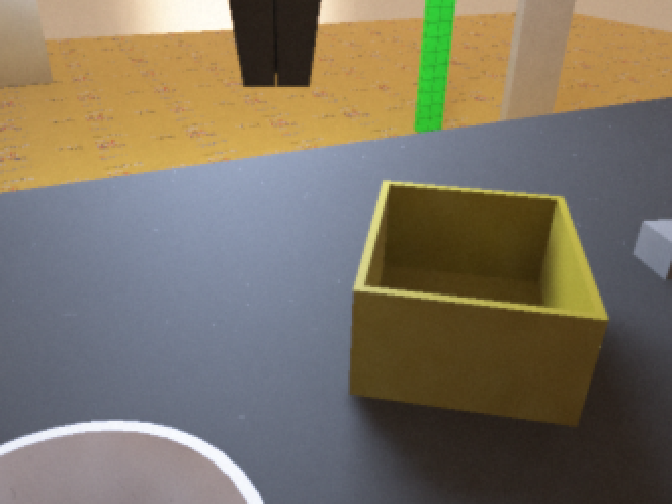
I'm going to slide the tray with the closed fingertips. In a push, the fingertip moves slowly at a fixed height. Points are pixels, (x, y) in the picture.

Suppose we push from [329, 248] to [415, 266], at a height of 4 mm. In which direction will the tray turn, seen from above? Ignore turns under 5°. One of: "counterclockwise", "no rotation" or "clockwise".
clockwise
